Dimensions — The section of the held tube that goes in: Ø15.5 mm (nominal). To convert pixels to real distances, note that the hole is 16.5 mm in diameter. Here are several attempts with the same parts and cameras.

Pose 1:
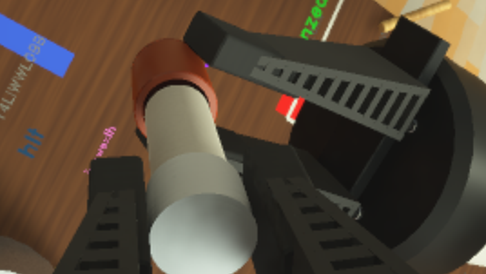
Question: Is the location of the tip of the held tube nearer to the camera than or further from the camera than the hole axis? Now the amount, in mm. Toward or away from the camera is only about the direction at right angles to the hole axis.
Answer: 0.0 mm
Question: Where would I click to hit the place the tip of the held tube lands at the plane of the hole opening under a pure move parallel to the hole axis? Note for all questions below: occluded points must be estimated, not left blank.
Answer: (176, 110)
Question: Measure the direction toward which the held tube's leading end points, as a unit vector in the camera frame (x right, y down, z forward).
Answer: [-0.03, -0.41, 0.91]

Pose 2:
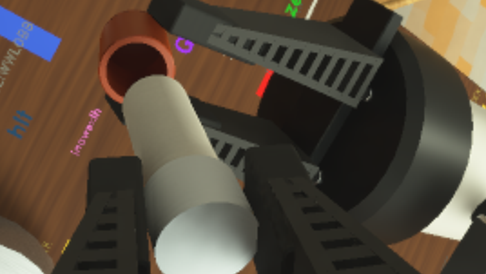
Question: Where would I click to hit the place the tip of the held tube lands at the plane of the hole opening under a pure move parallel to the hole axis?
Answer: (149, 71)
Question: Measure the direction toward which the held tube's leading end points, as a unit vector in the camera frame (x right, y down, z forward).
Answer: [-0.15, -0.48, 0.87]

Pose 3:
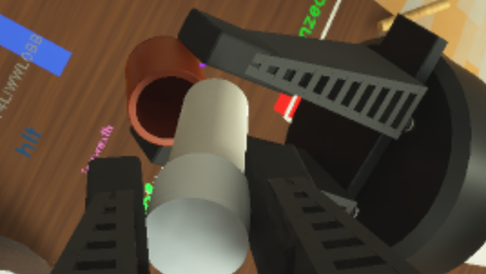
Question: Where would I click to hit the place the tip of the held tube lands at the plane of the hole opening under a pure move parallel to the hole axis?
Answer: (214, 103)
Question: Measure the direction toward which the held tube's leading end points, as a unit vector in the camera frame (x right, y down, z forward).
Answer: [0.18, -0.45, 0.88]

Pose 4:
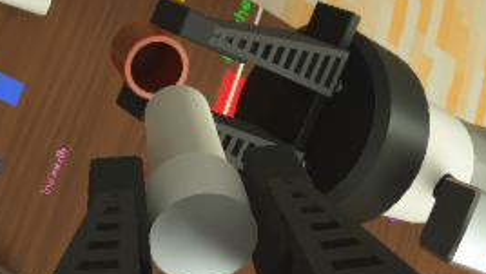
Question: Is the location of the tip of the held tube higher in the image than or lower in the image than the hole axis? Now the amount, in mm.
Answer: Lower, 0.4 mm
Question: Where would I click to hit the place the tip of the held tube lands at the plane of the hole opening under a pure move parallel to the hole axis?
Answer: (139, 70)
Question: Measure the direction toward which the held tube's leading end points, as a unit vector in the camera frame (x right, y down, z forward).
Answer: [-0.03, -0.41, 0.91]

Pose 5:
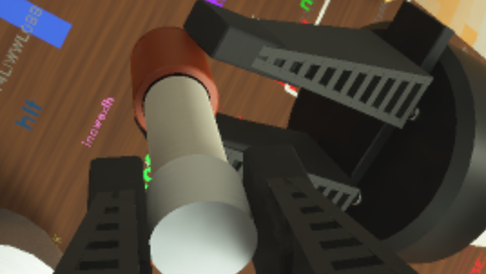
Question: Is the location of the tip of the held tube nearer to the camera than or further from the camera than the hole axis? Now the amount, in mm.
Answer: Nearer, 0.2 mm
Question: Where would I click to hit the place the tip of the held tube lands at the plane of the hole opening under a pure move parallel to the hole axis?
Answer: (176, 103)
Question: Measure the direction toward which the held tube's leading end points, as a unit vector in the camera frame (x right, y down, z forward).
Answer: [-0.03, -0.47, 0.88]
